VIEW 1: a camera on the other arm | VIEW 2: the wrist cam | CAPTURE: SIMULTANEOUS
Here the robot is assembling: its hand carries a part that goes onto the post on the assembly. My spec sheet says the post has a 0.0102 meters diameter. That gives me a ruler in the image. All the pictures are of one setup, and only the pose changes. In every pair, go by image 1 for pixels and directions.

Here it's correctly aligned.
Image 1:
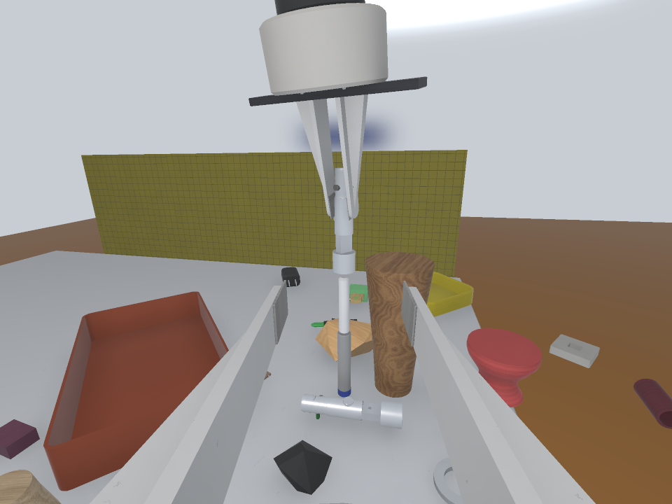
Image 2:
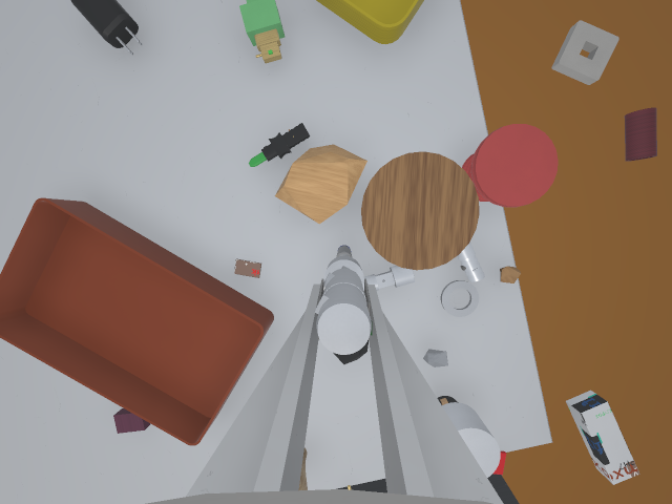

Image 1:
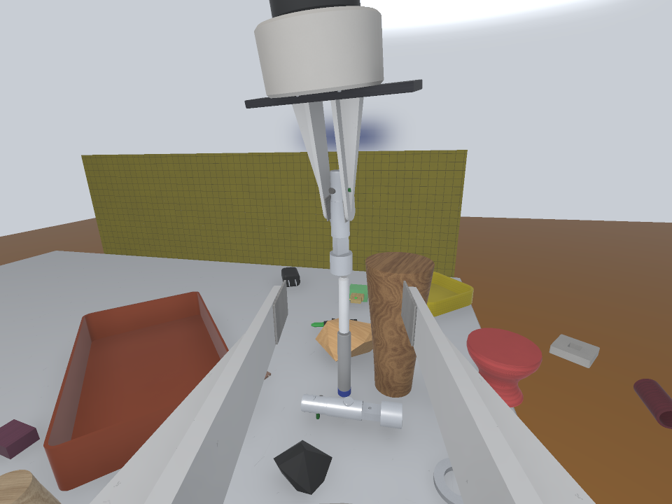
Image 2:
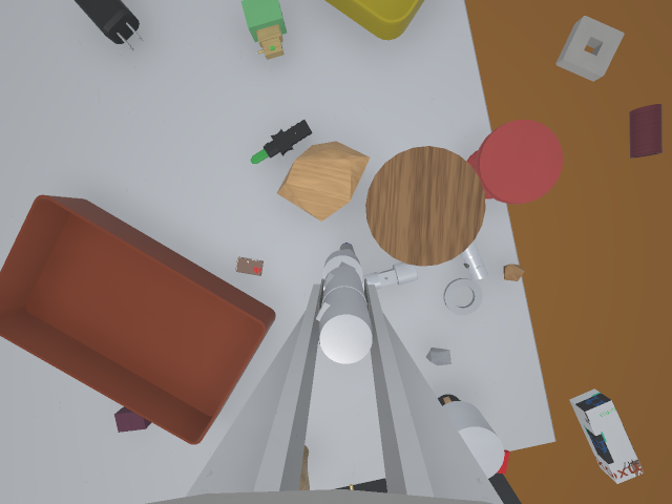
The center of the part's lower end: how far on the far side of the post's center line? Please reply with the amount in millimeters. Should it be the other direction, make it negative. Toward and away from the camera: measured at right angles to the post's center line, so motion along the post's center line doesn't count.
2.5
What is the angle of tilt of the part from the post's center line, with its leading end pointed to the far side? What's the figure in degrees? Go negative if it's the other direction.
4
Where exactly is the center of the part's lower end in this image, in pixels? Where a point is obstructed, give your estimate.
(341, 271)
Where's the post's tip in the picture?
(344, 276)

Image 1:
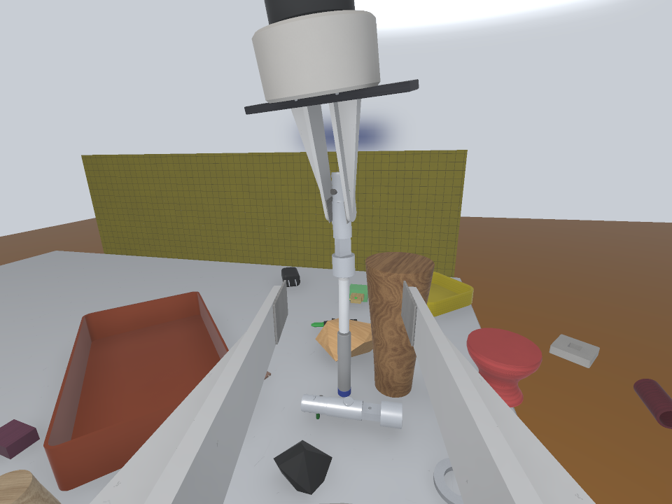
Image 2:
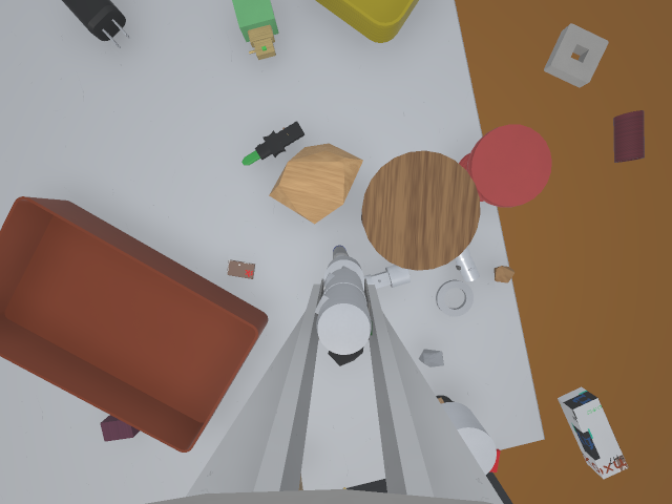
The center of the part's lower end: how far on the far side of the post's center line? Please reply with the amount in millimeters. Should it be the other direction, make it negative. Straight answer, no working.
0.0
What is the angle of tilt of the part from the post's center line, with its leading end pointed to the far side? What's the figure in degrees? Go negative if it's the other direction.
-1
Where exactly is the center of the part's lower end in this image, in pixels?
(344, 274)
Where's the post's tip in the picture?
(344, 276)

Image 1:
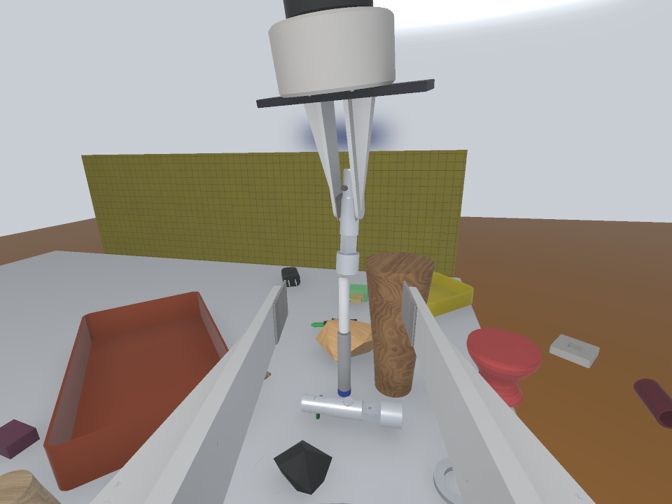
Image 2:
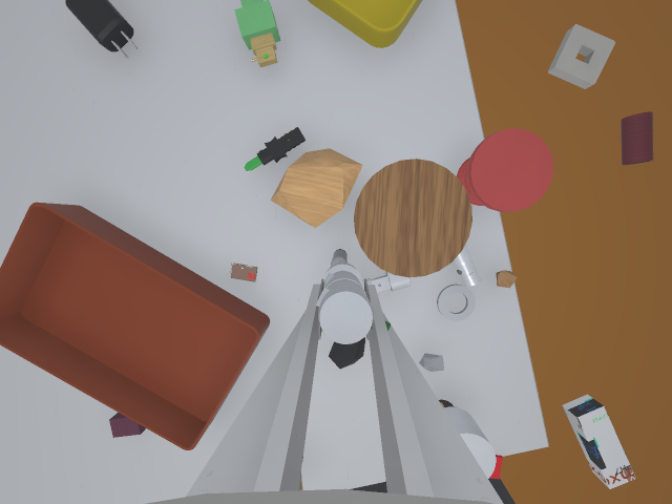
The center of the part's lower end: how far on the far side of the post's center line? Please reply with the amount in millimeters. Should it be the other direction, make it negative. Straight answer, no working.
-1.2
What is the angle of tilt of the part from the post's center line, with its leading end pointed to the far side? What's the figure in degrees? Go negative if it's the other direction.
-4
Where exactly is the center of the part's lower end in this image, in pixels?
(347, 272)
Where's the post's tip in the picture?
(344, 276)

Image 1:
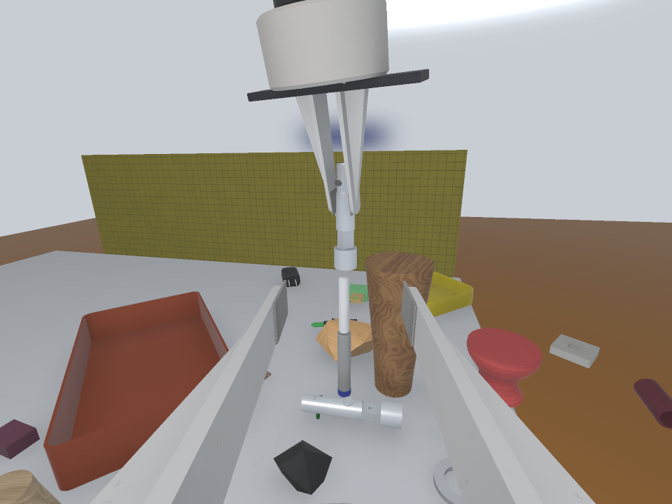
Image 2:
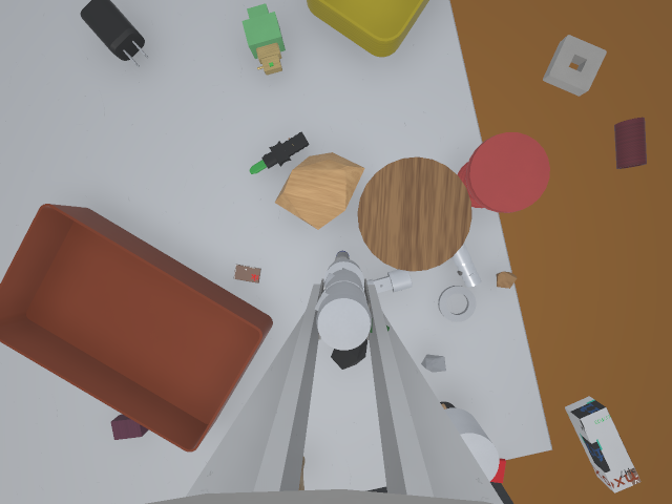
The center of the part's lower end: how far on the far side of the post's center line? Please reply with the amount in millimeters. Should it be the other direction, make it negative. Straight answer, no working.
-1.0
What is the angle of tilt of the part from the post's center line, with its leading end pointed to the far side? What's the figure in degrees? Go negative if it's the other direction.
0
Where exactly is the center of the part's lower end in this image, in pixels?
(345, 266)
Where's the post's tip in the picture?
(344, 276)

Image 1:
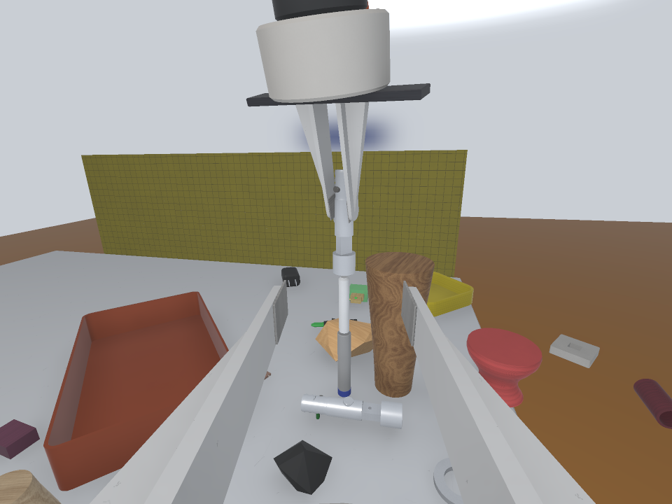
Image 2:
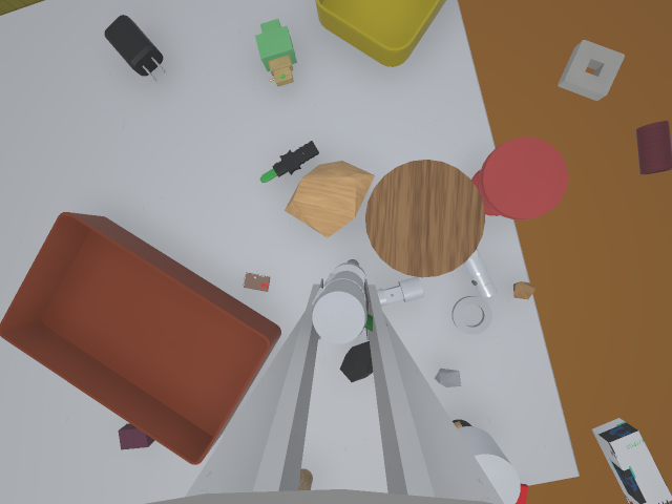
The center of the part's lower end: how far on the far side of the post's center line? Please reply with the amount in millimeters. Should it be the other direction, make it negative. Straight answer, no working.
0.2
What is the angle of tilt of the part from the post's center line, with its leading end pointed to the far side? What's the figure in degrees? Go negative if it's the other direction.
0
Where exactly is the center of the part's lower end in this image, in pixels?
(344, 272)
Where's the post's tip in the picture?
(344, 276)
